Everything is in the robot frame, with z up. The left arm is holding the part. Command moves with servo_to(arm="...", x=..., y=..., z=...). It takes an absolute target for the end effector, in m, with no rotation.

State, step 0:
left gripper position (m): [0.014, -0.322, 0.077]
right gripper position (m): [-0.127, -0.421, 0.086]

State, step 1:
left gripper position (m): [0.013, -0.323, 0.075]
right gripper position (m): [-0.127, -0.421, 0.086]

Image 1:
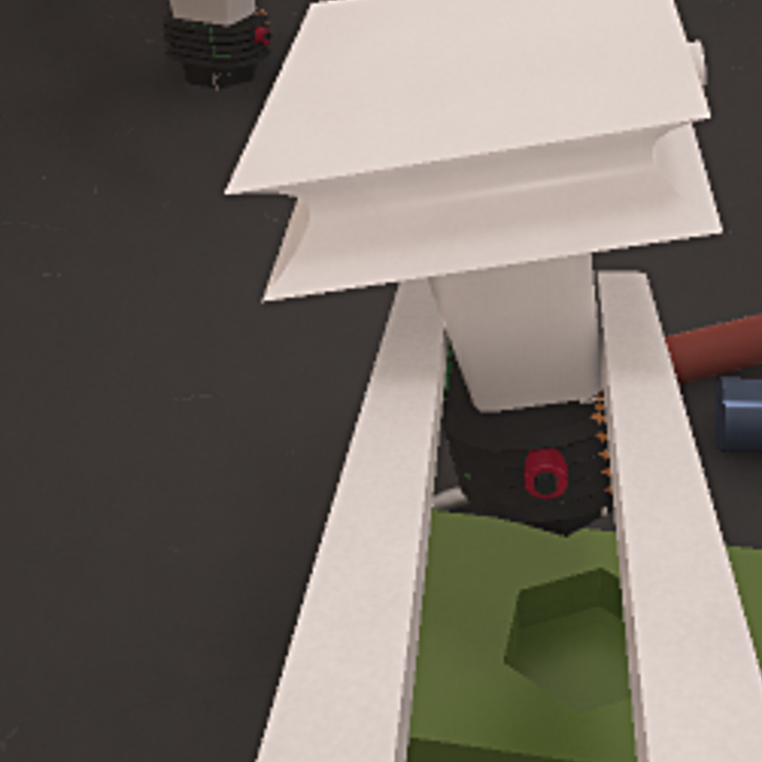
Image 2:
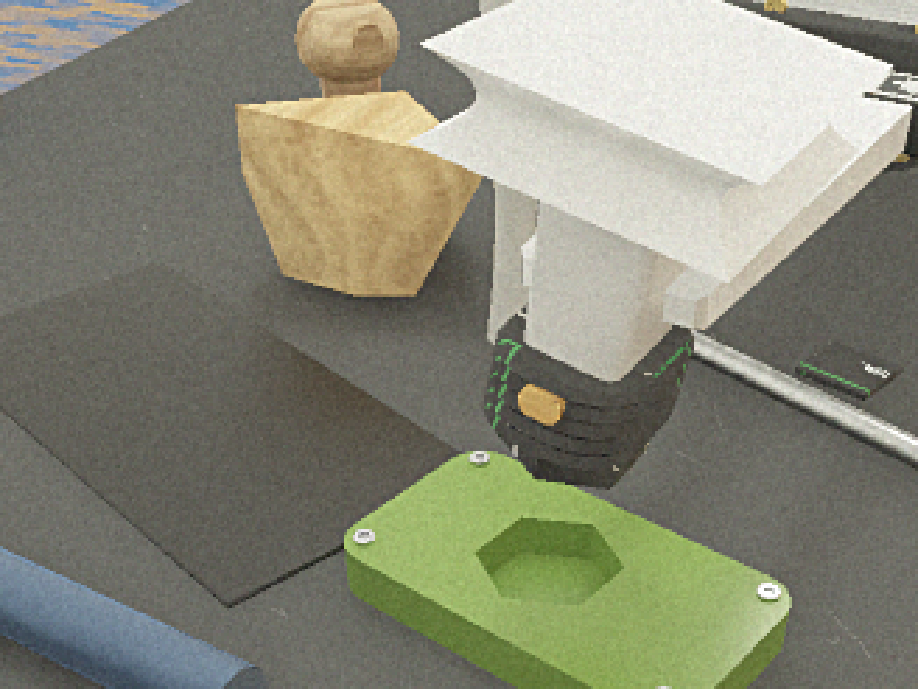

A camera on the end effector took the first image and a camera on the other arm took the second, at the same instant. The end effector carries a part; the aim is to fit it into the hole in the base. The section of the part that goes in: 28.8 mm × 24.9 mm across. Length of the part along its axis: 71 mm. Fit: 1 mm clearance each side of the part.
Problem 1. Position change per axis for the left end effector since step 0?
[-0.001, -0.001, -0.002]
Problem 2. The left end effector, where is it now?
[0.013, -0.323, 0.075]
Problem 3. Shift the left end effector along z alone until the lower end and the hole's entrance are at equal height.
servo_to(arm="left", x=0.013, y=-0.323, z=0.043)
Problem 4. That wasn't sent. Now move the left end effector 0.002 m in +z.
servo_to(arm="left", x=0.013, y=-0.323, z=0.077)
